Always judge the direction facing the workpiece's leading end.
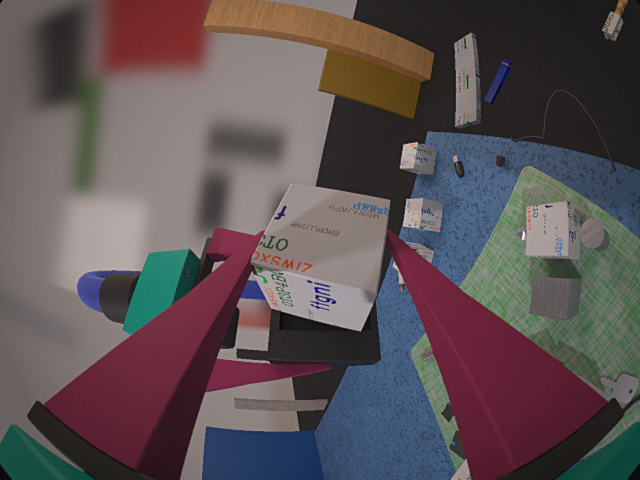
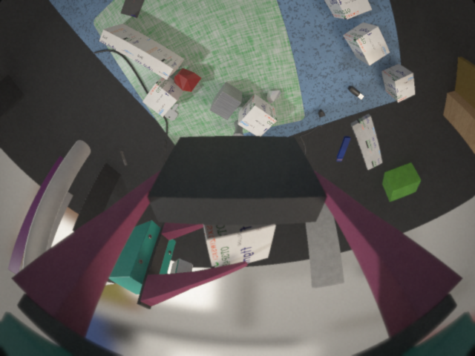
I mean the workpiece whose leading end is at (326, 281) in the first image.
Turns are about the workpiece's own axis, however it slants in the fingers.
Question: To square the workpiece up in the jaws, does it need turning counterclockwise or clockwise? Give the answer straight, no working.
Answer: Clockwise
